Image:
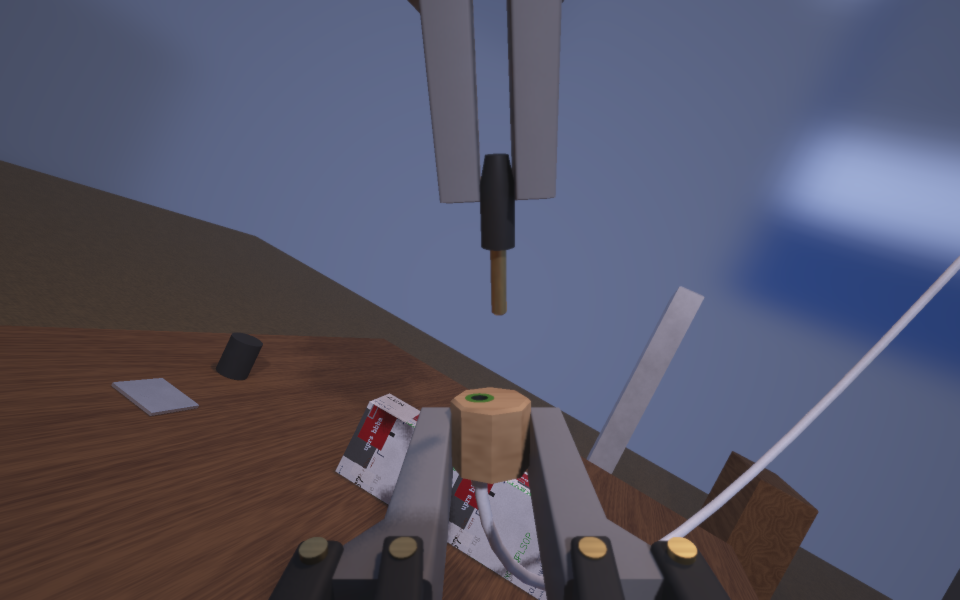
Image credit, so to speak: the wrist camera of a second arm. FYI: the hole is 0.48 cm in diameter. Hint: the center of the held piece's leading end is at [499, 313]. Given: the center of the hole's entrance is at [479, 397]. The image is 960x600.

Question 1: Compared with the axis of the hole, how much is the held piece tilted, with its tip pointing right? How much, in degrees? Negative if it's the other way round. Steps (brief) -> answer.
Tip at [499, 313]
30 mm back along its center line: [497, 196]
If it were straight, that would be at [499, 195]
The difference has a component of 2.9 px left
At about 4.1 px/mm, that's 2.9 / 4.1 = 0.7 mm
Its tail end leans asin(0.7 / 30) = 1° that way, so its tip points right
So: 1

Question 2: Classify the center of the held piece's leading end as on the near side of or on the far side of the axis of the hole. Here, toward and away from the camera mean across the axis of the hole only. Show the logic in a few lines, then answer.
Tip at [499, 313], hole at [479, 397]
Gap along the axis ≈ 24.2 mm
Pushed straight in, it lands at [498, 404]
Its miss has a component of 6.1 px to the near side
Scale that way ≈ 1.19 px/mm
Offset = 6.1 / 1.19 = 5.1 mm
So: Near side

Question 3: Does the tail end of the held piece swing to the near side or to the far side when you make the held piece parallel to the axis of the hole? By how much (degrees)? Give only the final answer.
16° to the far side
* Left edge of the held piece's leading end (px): [493, 313]
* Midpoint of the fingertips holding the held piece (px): [497, 200]
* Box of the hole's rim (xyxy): [470, 395, 488, 400]
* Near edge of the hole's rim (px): [479, 400]
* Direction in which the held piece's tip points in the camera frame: [0.03, 0.93, 0.37]
